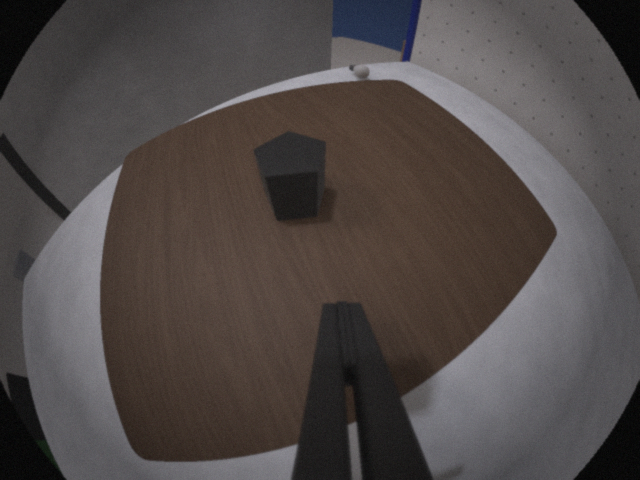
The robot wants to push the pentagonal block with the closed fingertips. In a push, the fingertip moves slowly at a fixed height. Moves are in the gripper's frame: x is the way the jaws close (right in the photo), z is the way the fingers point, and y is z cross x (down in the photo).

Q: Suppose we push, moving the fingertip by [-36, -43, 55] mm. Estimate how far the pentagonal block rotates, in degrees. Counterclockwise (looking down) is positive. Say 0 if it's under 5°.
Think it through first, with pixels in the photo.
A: The push goes from [340, 313] to [276, 193].
In the photo, it goes mostly up.
The center of mass is at [292, 177].
The push's line passes left of the center of mass.
Pushing up, left of the center of mass, turns it clockwise.
Answer: -22
